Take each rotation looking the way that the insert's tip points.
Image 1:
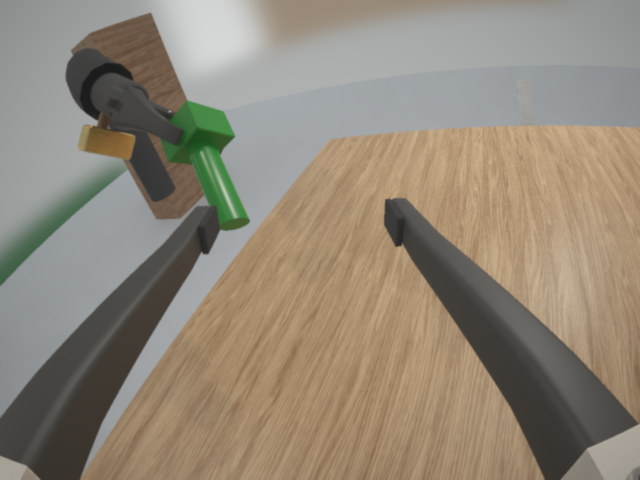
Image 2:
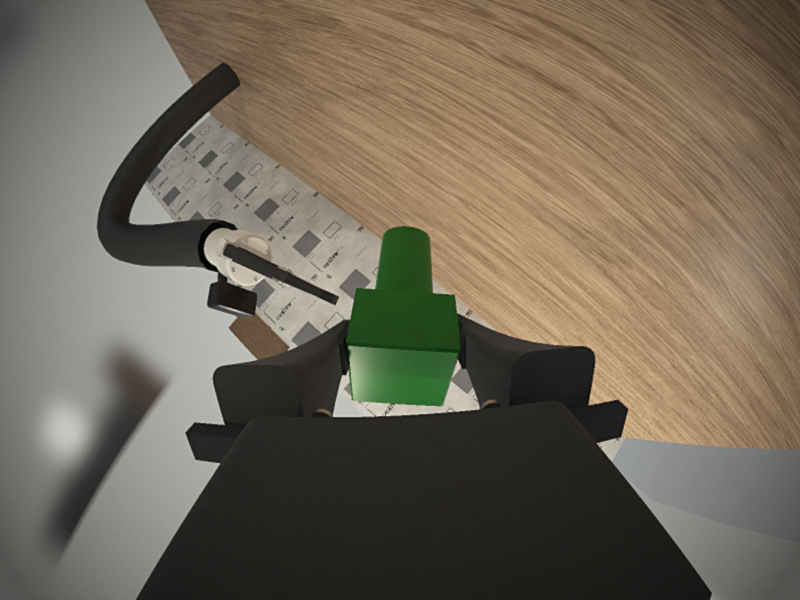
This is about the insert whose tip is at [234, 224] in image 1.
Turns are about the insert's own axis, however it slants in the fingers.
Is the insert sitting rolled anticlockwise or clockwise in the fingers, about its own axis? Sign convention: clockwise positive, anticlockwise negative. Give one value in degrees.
5.6
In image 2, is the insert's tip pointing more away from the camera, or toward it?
away
